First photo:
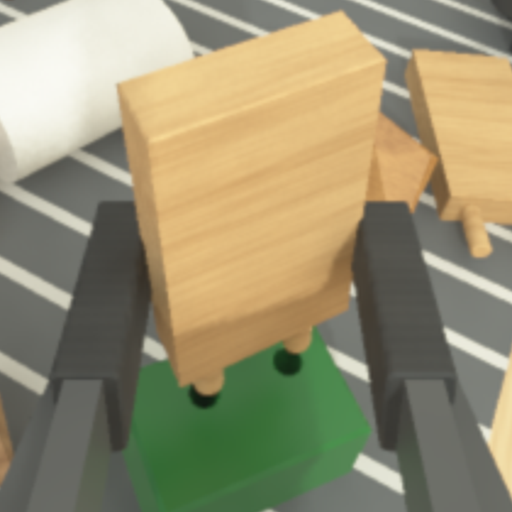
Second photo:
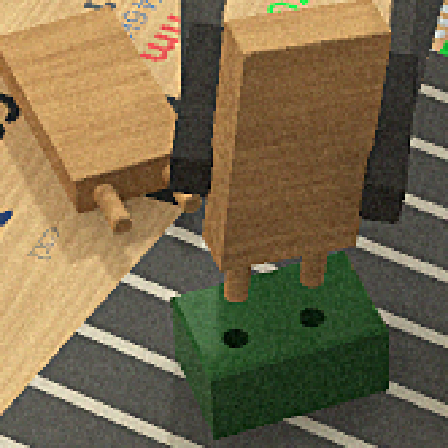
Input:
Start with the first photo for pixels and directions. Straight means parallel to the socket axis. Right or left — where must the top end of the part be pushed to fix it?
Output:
It must be pushed to the right.
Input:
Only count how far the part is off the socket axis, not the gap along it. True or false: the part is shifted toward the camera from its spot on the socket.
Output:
True
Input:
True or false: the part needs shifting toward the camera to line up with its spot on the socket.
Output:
False
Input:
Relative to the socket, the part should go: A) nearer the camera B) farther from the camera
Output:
B
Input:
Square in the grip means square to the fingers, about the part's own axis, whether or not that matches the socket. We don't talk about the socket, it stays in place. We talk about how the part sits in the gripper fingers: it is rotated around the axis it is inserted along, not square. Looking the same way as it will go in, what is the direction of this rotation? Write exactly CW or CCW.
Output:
CCW
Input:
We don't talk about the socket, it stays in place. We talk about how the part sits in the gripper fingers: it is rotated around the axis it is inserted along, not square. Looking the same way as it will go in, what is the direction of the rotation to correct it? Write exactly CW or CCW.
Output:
CW
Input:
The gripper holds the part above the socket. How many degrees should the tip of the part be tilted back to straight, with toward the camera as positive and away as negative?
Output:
+3°
